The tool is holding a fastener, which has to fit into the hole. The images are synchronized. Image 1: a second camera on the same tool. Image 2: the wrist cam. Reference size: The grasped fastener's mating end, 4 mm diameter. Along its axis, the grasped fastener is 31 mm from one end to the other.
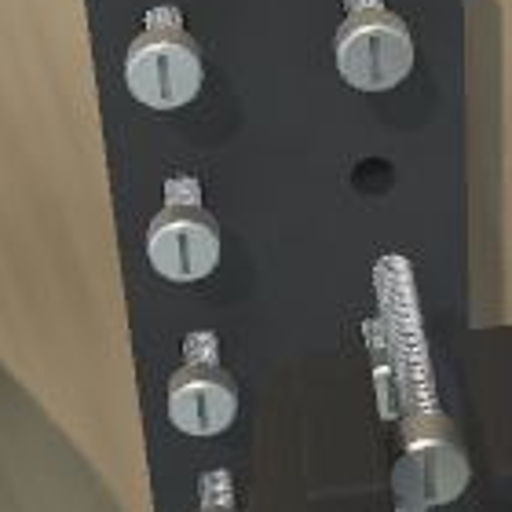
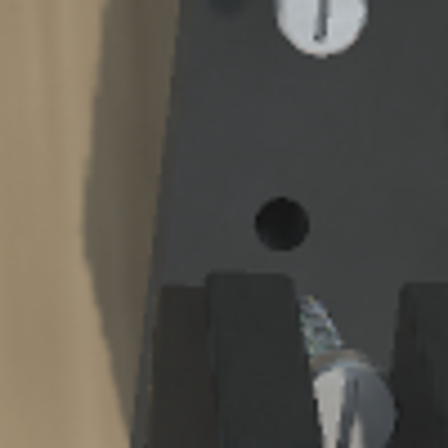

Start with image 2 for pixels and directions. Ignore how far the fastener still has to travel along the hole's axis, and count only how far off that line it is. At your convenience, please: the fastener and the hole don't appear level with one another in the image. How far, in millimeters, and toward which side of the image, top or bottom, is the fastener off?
Toward the bottom, 3 mm
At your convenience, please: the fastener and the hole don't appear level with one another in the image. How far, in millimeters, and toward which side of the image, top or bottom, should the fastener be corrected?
Toward the top, 3 mm
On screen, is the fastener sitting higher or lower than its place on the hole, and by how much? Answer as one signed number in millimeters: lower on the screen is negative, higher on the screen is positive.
-3 mm
